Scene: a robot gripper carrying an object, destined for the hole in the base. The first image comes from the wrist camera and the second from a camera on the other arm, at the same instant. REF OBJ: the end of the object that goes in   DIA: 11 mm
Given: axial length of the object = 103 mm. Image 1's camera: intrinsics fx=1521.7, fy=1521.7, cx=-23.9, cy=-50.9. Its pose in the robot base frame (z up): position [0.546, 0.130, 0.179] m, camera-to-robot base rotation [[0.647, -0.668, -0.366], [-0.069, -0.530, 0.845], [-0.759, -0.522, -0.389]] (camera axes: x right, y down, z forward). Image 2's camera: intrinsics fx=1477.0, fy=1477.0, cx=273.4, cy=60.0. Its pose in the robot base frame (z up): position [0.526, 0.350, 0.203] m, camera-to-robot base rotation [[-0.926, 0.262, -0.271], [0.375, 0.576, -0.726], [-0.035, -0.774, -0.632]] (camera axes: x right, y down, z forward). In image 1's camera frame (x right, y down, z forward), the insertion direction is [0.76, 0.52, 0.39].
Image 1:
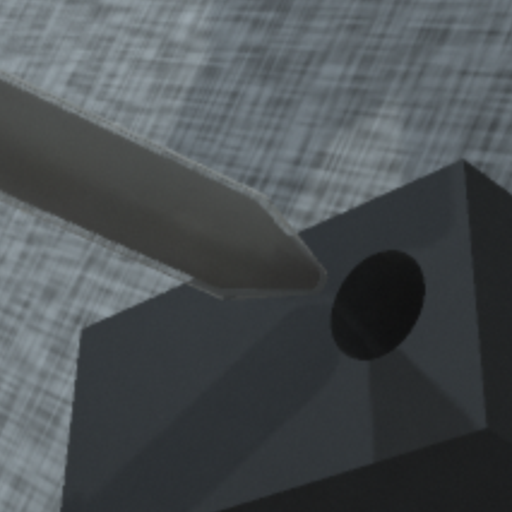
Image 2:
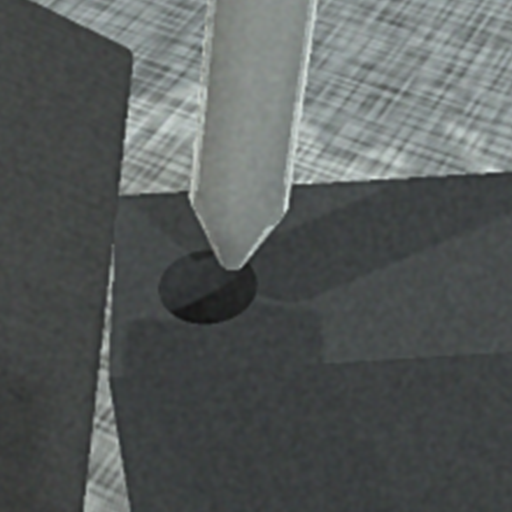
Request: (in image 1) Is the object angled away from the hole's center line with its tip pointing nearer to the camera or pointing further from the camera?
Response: nearer

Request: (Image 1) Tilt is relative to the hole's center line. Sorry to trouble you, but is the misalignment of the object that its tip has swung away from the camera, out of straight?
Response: No

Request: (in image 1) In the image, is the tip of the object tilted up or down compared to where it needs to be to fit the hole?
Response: up

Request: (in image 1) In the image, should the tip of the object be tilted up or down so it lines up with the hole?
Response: down

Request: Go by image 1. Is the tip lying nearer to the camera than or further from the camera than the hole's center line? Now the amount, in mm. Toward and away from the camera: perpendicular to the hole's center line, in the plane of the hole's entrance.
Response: further, 3.0 mm

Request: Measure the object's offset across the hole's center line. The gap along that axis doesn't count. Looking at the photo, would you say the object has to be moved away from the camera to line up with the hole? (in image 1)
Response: No
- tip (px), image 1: [318, 281]
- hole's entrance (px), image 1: [376, 304]
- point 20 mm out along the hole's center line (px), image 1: [236, 212]
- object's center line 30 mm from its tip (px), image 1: [69, 166]
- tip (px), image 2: [231, 261]
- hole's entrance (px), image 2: [208, 286]
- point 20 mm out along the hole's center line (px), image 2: [196, 162]
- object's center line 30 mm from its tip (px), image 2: [256, 52]
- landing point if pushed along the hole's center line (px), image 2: [233, 291]
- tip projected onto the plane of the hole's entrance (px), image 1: [352, 303]

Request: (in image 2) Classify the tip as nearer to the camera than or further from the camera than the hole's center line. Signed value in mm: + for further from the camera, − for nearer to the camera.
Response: -1.3

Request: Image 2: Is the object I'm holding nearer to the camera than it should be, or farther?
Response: It's nearer than it should be.
